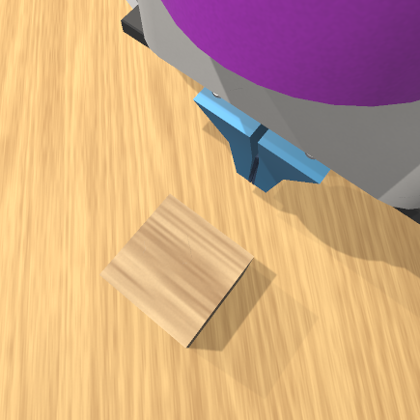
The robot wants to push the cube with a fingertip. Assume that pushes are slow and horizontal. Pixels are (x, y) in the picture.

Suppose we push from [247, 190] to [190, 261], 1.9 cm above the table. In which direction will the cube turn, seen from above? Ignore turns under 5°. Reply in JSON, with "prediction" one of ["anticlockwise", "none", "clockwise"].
{"prediction": "none"}
